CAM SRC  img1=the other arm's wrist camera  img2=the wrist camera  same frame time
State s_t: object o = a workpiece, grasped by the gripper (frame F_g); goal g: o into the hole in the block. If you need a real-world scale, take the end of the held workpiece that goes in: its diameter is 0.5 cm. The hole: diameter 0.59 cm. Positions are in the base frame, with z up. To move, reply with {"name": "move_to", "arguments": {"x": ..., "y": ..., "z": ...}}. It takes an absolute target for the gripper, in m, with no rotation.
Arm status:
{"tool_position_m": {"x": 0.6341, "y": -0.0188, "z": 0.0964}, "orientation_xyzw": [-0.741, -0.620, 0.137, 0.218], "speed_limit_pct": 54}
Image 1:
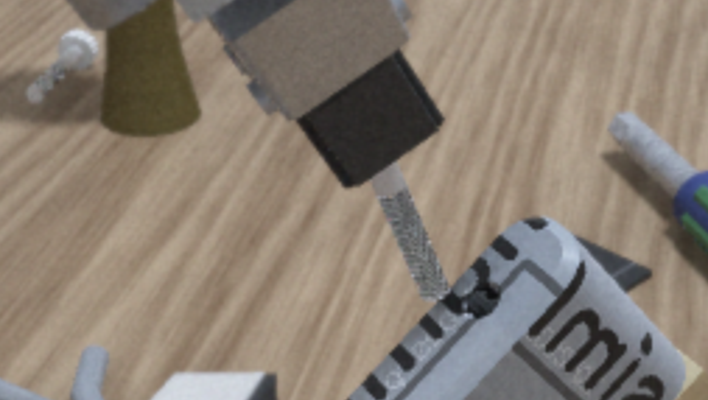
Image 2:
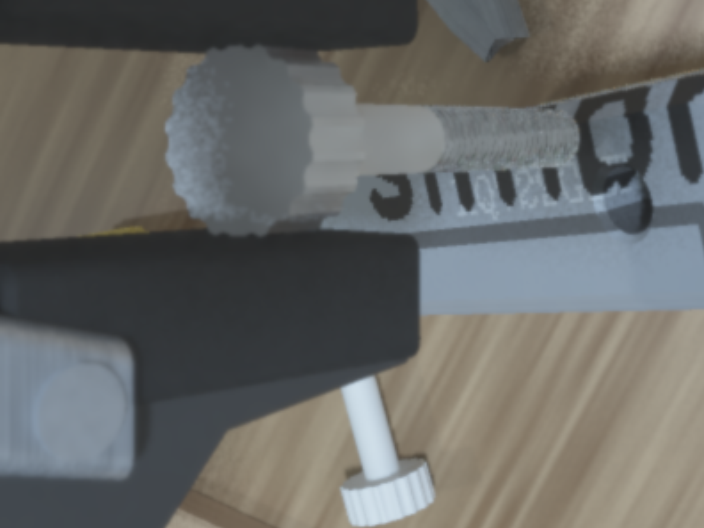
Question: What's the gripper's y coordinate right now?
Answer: -0.0188
